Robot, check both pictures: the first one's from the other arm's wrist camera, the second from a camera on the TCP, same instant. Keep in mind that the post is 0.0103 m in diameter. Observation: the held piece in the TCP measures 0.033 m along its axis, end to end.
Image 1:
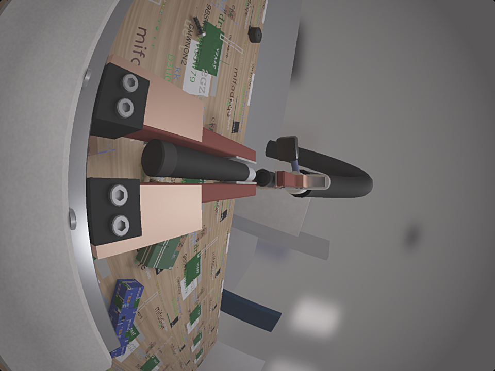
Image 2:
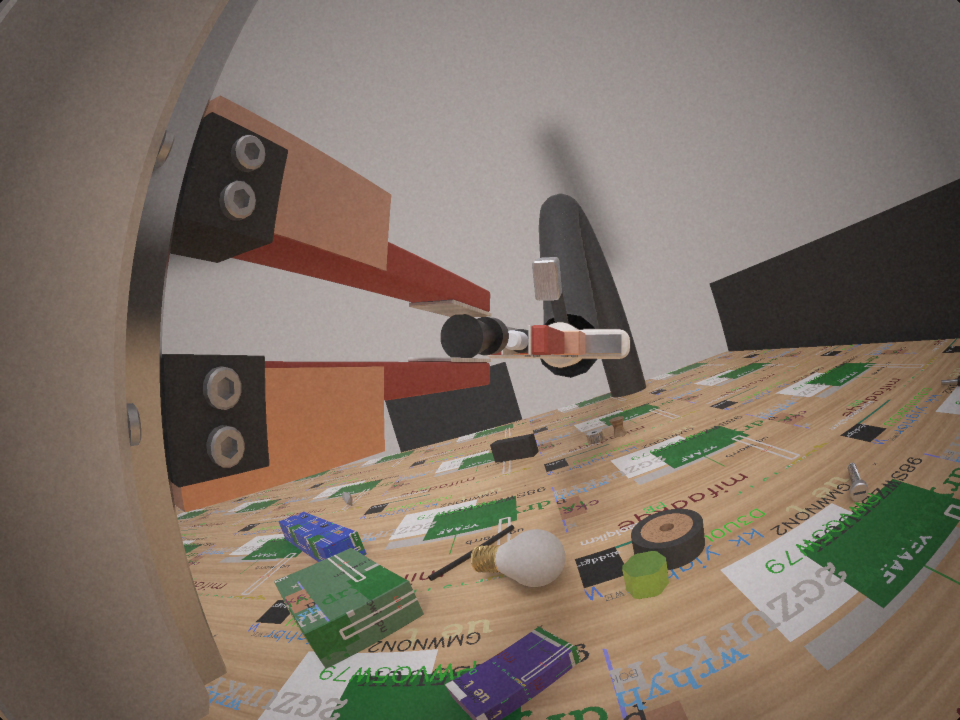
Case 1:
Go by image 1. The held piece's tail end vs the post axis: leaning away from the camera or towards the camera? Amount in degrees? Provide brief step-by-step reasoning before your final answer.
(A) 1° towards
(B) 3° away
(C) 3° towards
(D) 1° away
Leading end at (262, 177)
30 mm back along its center line: (269, 179)
If it were straight, that would be at (270, 179)
The difference has a component of 1.3 px away from the camera
At about 0.88 px/mm, that's 1.3 / 0.88 = 1.5 mm
Its tail end leans asin(1.5 / 30) = 3° that way, so its leading end points towards the camera
Answer: B
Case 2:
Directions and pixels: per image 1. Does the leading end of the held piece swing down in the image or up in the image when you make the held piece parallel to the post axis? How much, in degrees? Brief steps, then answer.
Leading end at (262, 177)
30 mm back along its center line: (269, 179)
If it were straight, that would be at (270, 179)
The difference has a component of 0.3 px down in the image
At about 0.92 px/mm, that's 0.3 / 0.92 = 0.3 mm
Its tail end leans asin(0.3 / 30) = 1° that way, so its leading end points up in the image
Answer: down, 1°
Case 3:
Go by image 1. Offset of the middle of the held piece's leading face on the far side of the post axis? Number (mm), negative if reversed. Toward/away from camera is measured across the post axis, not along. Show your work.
Image 1: leading end at (262, 177), post at (250, 174)
Image 2: leading end at (491, 335), post at (511, 340)
Let g be the gap along the axis, d the offset away from image 1's camera, and s the offset downward in image 1
s ≈ 0.9 mm
In image 1 it looks 11.3 mm out along the axis: 0.38 g - 0.93 d + 0.01 s = 11.3
In image 2 it looks -1.0 mm across the axis (down is positive): 0.96 d + 0.28 s = -1.0
Solving: g = 26.5 mm, d = -1.3 mm
Answer: -1.3
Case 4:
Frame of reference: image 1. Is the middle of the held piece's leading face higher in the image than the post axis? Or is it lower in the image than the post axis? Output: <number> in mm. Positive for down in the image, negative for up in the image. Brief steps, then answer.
Leading end at (262, 177), post at (250, 174)
Gap along the axis ≈ 26.8 mm
Pushed straight on, it lands at (251, 175)
Its miss has a component of 1.1 px down in the image
Scale that way ≈ 1.24 px/mm
Offset = 1.1 / 1.24 = 0.9 mm
Answer: 0.9
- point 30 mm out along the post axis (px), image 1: (262, 176)
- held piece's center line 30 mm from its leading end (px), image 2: (464, 337)
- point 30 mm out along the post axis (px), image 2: (491, 338)
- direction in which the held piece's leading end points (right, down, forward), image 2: [0.37, -0.07, 0.93]
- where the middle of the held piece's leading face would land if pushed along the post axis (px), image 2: (509, 337)
